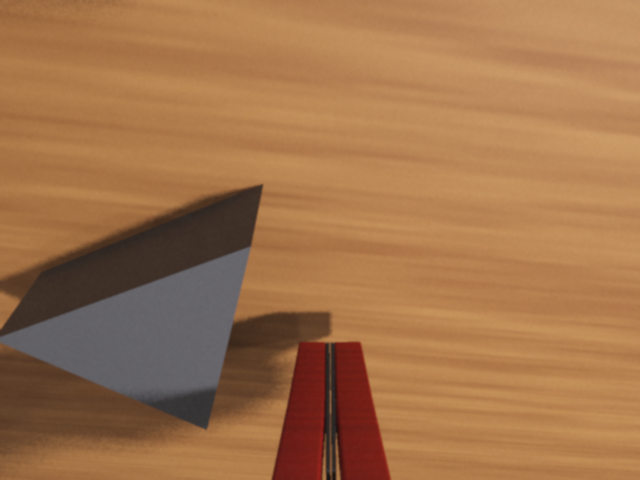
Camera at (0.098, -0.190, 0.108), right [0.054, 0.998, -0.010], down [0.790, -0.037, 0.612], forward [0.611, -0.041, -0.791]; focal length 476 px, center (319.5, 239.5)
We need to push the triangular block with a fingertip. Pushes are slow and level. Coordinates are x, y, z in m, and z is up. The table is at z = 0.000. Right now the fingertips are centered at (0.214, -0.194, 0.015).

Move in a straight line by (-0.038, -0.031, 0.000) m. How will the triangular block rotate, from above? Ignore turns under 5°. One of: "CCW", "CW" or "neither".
CCW
